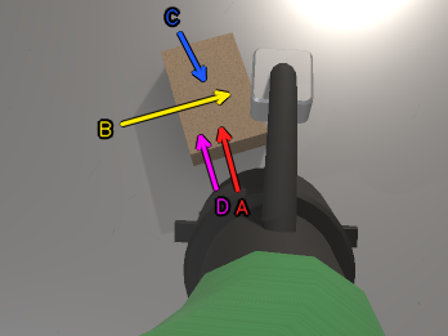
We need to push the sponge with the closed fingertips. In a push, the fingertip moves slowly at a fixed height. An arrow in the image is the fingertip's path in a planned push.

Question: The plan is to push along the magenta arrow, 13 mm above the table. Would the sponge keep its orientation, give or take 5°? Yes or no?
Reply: No

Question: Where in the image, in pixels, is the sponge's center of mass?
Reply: (213, 97)

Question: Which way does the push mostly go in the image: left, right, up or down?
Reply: up
